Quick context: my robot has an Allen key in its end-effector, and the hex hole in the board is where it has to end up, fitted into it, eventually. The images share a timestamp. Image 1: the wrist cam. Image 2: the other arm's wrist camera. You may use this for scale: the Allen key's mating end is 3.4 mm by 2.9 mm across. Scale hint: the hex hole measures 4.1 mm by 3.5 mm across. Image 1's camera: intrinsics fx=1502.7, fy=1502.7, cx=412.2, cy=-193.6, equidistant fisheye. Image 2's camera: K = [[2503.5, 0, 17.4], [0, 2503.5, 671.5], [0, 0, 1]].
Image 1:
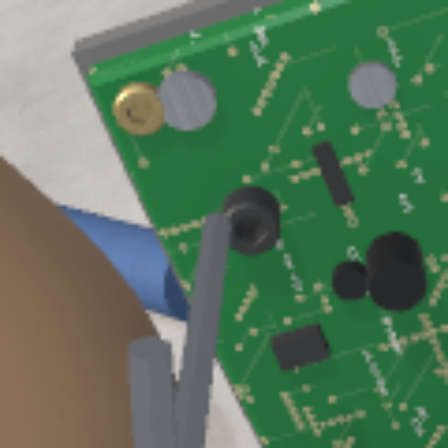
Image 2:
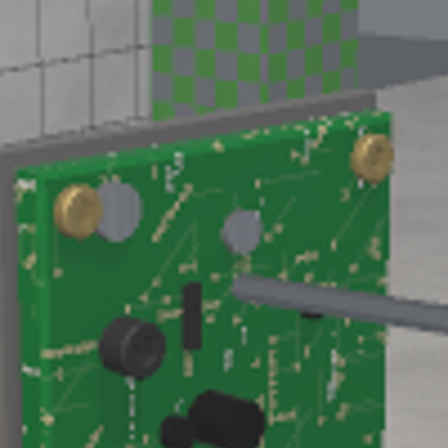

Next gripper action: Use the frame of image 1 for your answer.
Swing the Allen key's rear end 3° away from the viewer, pivoting on its tip. Roll it 20° anticlockwise, as seen from its rear end. Shift the Allen key 4 mm to the right and 11 mm away from the viewer. Then push it straight in.
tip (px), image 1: [217, 223]
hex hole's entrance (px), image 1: [250, 231]
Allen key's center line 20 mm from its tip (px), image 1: [205, 310]
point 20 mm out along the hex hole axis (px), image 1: [245, 316]
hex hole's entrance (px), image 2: [145, 351]
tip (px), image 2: [239, 287]
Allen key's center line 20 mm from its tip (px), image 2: [352, 304]
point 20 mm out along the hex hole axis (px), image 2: [248, 380]
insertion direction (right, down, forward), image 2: [-0.61, -0.28, 0.74]
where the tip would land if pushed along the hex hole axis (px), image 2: [150, 265]
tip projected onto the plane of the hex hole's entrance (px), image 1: [224, 155]

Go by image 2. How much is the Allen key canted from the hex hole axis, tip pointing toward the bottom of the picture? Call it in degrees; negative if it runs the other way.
3

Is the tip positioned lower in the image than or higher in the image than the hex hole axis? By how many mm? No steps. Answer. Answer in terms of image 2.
11 mm higher
